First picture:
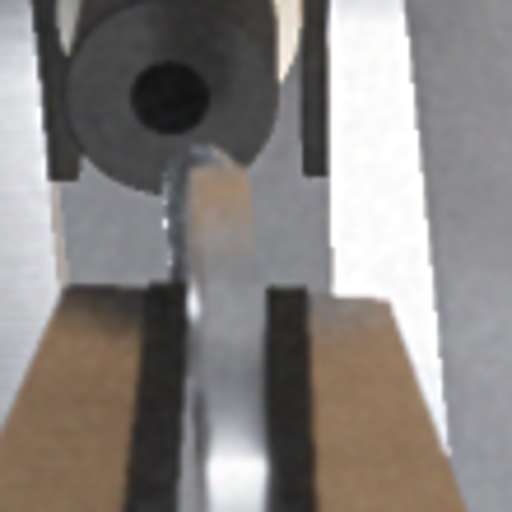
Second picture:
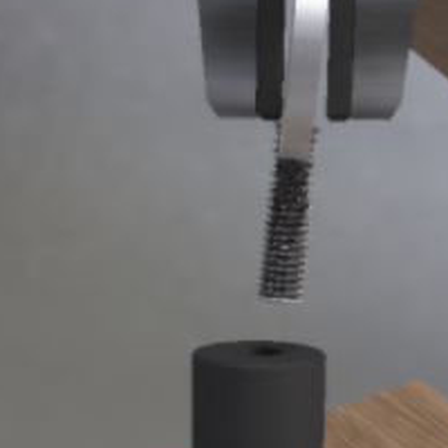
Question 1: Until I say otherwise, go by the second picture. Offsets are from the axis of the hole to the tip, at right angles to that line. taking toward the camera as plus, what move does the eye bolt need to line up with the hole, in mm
-3.2 mm
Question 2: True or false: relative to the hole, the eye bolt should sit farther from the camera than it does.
True
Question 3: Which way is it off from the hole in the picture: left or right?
Right
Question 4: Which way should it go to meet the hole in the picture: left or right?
Left
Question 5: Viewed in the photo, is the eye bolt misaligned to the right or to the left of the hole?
Right
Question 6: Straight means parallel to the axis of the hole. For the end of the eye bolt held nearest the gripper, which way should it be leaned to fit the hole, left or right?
left
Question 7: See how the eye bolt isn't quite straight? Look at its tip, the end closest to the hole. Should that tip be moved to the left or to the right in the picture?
Right
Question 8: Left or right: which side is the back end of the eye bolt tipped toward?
Right
